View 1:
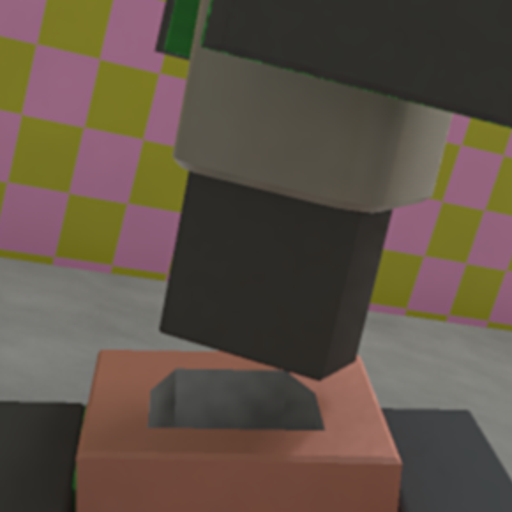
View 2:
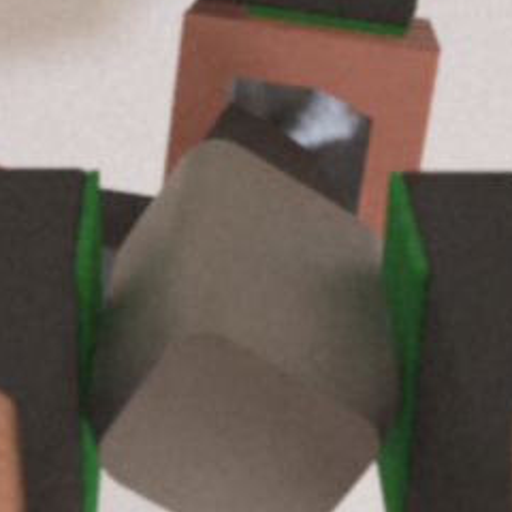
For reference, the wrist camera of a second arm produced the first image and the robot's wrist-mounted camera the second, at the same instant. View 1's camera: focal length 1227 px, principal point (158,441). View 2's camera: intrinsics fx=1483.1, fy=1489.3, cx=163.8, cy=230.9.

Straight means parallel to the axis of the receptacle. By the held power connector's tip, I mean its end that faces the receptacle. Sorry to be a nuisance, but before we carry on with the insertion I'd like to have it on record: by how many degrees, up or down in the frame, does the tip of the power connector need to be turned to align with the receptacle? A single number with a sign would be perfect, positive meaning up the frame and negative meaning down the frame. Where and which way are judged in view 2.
-10.0°
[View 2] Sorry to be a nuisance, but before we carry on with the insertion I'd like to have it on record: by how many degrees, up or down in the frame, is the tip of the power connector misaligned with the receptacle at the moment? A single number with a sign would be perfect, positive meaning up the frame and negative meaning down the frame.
+10.0°
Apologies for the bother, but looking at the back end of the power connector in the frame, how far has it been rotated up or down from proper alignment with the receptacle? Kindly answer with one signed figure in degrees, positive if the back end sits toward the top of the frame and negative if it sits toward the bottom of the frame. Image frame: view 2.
-10.0°
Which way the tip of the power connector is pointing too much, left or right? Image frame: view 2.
It points too much to the left.
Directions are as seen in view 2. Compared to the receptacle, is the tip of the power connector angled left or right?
Left.
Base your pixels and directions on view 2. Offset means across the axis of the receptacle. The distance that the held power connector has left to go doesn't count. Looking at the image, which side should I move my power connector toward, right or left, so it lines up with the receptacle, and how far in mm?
Right, 3.4 mm
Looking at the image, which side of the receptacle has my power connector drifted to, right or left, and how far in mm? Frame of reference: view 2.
Left, 3.4 mm
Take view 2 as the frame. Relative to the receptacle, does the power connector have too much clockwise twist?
Yes.
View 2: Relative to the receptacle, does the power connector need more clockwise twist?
No.
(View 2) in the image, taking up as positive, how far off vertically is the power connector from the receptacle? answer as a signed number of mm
-2.2 mm
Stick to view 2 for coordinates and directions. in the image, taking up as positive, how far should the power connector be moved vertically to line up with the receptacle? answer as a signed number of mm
+2.2 mm
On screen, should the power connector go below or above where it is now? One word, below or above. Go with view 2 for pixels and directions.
above
